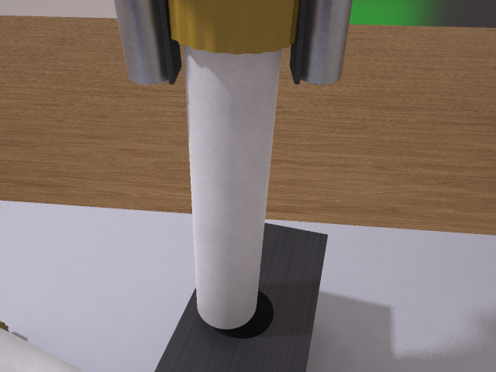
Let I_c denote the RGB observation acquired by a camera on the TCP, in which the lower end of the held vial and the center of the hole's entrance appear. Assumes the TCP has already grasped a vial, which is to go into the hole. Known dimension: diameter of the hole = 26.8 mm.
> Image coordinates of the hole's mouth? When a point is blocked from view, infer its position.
(243, 311)

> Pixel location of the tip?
(226, 304)

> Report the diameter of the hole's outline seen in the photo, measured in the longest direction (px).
60

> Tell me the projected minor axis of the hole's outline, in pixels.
51

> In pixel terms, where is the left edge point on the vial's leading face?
(200, 304)

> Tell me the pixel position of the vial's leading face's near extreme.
(227, 327)

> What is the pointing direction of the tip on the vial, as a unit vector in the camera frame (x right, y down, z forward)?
[-0.05, 0.81, 0.59]

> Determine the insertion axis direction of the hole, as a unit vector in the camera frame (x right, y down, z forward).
[0.00, 0.81, 0.59]

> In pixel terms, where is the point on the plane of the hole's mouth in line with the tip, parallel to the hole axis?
(227, 311)

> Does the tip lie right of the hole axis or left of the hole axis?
Left

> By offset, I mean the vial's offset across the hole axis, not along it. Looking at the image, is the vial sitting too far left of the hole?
Yes

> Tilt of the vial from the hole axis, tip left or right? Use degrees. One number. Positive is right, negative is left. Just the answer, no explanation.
-3

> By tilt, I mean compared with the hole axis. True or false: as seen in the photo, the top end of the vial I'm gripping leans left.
False

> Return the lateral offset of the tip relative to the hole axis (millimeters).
7.4
